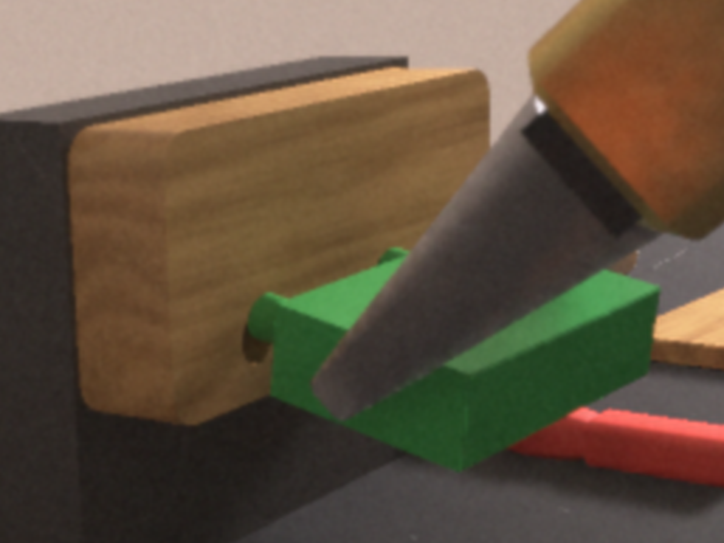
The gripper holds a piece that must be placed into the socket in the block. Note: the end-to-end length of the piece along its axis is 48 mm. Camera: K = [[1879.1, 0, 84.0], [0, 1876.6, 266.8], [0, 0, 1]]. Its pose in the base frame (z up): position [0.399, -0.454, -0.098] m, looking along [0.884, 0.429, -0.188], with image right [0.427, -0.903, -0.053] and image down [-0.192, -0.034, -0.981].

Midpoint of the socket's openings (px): (312, 318)
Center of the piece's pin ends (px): (325, 290)
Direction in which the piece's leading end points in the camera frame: [-0.70, -0.27, 0.66]
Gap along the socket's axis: 0.0029 m
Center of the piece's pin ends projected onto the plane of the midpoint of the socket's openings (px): (311, 288)
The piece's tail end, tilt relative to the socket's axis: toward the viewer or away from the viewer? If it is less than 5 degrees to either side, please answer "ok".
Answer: ok
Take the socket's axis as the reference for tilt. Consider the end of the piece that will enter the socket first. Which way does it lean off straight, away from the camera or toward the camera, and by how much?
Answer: Away from the camera, 3°
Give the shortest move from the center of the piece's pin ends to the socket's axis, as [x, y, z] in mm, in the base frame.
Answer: [-0.1, 0.0, -5.3]
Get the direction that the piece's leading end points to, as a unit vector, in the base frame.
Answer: [0.33, 0.93, 0.18]
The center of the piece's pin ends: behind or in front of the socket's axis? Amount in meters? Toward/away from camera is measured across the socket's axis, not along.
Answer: In front, 0.0013 m
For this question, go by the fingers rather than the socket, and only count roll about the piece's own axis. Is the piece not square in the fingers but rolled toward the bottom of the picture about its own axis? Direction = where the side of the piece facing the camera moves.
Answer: No
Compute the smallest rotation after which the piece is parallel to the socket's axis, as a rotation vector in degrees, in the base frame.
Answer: [-10, 2, 6]
